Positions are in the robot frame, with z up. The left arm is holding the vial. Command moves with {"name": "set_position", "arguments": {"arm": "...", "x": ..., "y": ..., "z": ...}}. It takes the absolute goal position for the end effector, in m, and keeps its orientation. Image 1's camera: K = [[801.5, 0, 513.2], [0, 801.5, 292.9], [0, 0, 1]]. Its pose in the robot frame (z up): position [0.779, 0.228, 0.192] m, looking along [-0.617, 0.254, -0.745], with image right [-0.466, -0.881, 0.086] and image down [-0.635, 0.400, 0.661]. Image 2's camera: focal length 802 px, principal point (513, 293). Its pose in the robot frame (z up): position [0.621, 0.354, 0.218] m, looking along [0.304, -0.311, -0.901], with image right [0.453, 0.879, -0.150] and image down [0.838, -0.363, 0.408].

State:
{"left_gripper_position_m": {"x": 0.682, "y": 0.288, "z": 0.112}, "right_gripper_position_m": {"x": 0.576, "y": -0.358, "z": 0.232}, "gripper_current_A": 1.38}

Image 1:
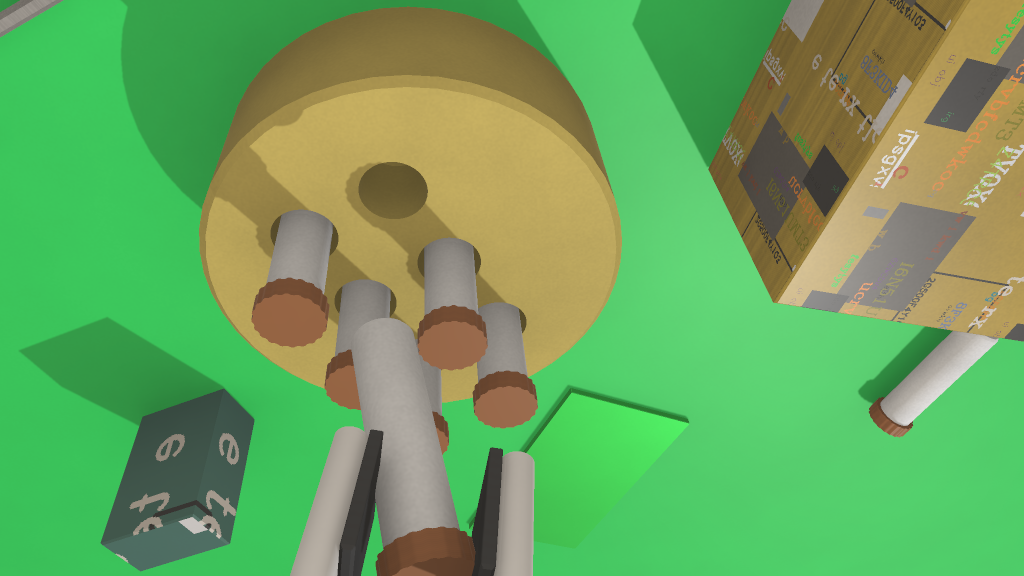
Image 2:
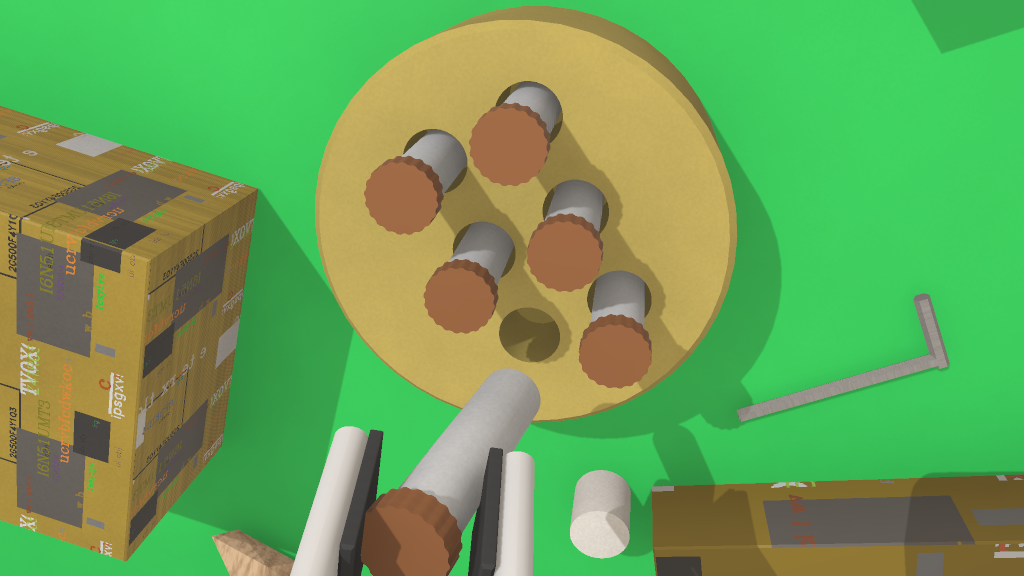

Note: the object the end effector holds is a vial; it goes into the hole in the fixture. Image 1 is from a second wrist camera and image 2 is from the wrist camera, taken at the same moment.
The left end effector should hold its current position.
{"name": "set_position", "arguments": {"arm": "left", "x": 0.682, "y": 0.288, "z": 0.112}}
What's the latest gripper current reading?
1.38 A
